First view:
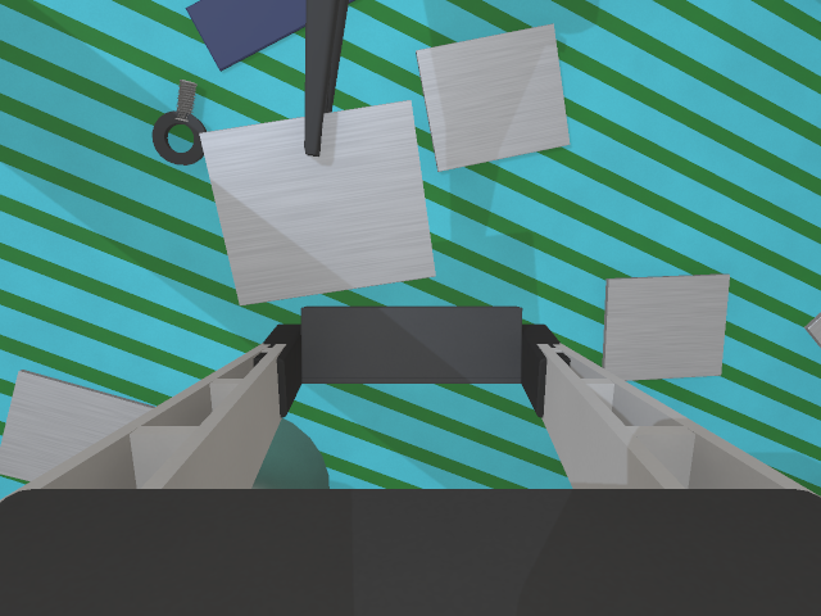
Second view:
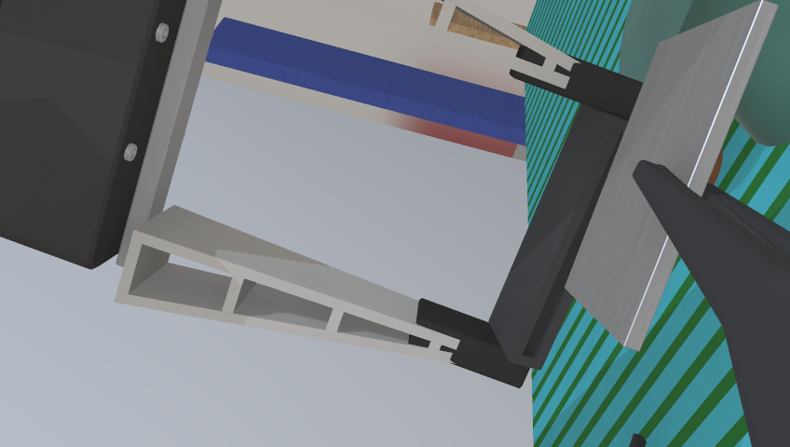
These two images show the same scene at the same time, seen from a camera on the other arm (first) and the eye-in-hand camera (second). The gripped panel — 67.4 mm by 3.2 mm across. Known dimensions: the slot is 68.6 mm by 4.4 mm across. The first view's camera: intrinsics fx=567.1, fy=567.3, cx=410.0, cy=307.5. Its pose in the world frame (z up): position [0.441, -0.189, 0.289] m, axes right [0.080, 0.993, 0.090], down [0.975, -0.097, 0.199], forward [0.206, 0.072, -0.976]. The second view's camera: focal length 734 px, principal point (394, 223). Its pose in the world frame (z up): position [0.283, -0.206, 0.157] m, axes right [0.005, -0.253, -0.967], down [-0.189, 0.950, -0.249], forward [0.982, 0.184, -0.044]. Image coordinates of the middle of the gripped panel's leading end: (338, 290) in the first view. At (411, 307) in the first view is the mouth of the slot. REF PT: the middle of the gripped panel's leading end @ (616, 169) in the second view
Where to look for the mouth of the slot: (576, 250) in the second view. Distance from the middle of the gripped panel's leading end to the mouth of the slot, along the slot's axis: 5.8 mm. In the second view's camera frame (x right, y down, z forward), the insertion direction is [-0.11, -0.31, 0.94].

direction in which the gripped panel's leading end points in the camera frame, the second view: [0.03, -0.11, 0.99]
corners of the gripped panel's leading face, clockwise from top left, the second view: (658, 42), (670, 46), (575, 291), (564, 287)
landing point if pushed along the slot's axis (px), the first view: (338, 307)
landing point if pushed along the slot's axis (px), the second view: (607, 164)
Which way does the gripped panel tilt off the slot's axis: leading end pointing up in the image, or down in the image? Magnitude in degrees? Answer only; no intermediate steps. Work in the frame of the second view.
12° down
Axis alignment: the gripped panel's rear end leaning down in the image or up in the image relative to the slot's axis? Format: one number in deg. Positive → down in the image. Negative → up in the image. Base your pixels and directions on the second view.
-12
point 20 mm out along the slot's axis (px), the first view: (411, 249)
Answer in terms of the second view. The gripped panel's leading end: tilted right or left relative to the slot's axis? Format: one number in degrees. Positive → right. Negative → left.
+8
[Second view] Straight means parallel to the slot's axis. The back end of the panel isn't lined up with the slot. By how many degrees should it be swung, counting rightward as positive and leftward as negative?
+8°
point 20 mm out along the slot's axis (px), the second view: (603, 278)
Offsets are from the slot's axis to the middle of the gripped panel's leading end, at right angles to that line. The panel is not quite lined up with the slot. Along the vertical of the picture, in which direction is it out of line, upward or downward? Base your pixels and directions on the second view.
Upward
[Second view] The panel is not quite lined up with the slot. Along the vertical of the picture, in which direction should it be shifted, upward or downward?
Downward
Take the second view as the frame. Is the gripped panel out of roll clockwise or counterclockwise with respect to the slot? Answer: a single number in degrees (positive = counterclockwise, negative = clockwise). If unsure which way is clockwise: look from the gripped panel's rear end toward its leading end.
0
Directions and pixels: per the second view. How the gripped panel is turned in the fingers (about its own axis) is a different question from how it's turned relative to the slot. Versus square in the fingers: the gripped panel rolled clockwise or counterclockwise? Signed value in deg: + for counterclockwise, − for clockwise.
0
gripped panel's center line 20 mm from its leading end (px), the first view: (327, 232)
